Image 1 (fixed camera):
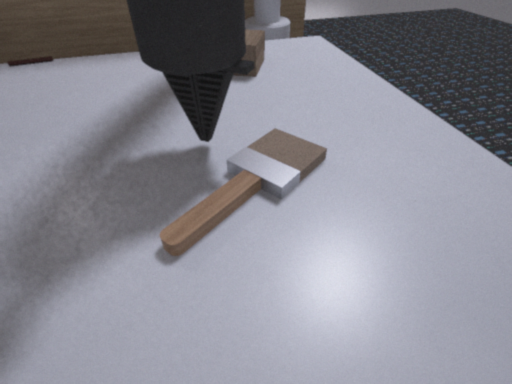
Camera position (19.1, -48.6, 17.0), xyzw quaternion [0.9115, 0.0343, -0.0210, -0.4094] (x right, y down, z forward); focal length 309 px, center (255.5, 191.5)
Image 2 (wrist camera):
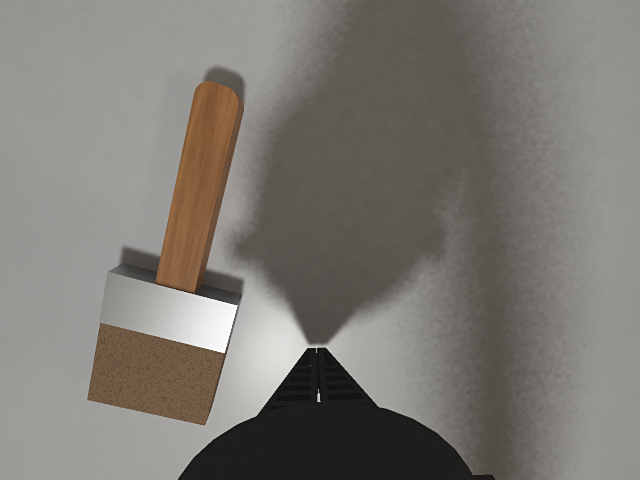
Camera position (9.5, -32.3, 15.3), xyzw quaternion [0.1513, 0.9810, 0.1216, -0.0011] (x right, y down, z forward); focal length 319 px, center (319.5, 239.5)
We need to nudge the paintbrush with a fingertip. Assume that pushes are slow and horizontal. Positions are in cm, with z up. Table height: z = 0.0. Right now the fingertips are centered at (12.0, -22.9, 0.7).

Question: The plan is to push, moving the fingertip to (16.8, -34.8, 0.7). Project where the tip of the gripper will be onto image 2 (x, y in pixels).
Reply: (126, 156)

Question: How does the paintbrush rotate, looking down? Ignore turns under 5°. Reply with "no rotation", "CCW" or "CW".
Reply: CCW
